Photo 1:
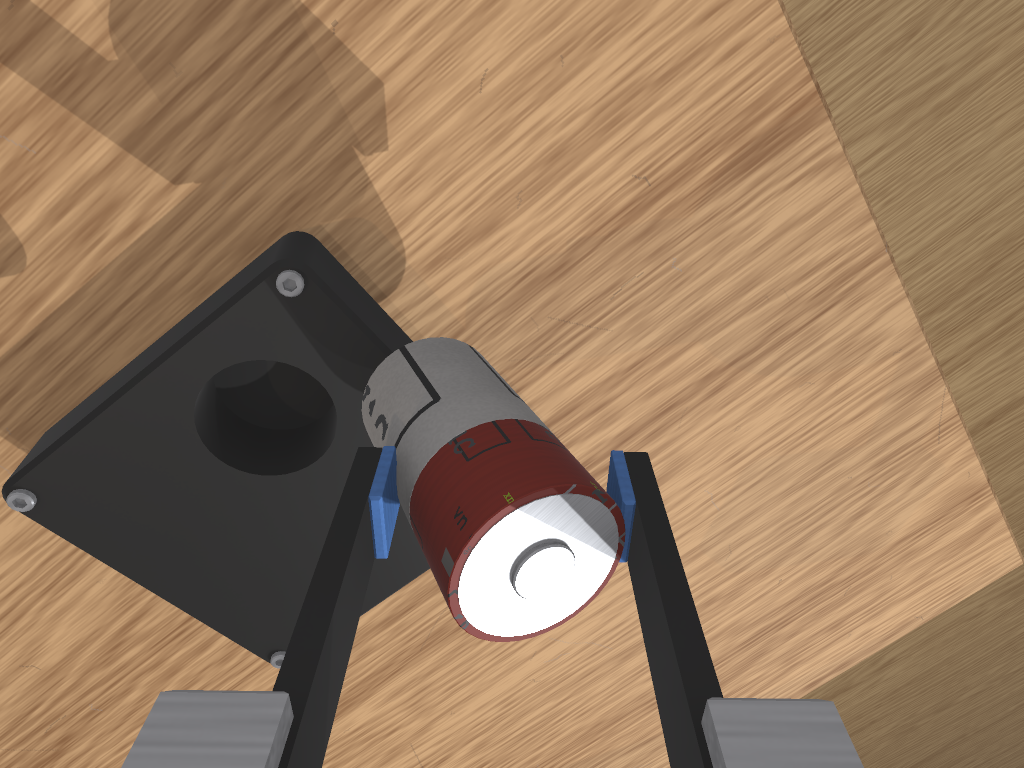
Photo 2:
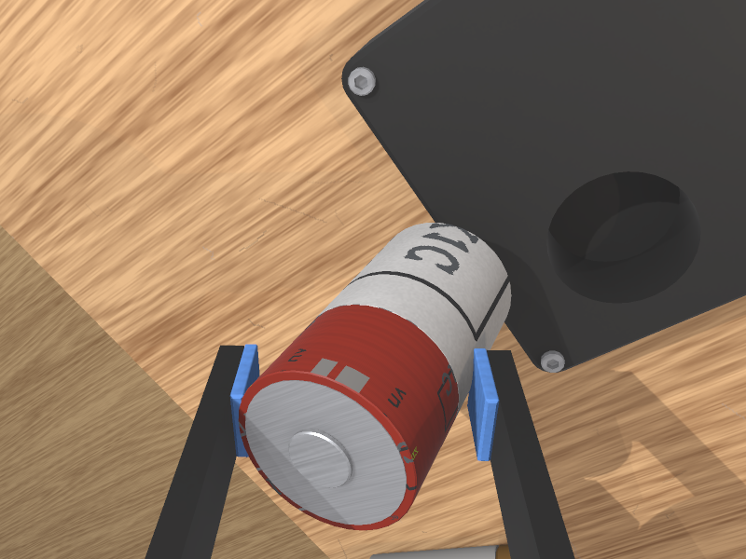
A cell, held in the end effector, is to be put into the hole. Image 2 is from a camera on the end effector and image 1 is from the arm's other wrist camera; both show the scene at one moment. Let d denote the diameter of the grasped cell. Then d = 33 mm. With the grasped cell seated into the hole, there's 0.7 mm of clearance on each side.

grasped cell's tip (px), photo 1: (429, 399)
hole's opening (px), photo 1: (267, 420)
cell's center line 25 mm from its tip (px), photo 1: (466, 454)
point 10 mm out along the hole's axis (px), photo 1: (261, 442)
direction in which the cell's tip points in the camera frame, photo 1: [-0.41, -0.44, 0.80]
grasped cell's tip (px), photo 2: (442, 286)
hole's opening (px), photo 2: (621, 240)
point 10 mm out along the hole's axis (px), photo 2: (628, 260)
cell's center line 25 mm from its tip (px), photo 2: (403, 341)
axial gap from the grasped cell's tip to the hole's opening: 13.0 mm
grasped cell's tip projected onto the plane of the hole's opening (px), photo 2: (447, 261)
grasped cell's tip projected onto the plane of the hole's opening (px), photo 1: (426, 374)
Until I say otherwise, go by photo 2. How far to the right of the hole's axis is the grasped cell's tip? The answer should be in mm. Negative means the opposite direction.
-41.8
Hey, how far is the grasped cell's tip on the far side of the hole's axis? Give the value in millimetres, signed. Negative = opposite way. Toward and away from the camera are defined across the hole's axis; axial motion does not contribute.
+2.8
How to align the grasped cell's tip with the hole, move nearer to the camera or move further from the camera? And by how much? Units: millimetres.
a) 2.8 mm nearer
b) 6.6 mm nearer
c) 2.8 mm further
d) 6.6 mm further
a
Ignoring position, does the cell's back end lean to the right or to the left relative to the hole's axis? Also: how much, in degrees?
13° left
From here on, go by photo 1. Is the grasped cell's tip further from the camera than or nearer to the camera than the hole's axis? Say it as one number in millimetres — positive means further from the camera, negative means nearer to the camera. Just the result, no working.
-16.3
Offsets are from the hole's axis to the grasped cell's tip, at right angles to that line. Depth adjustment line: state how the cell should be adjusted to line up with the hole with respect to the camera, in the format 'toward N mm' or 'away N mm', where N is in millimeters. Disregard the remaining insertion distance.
away 16.3 mm
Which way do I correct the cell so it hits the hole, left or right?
left
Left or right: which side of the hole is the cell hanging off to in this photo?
right
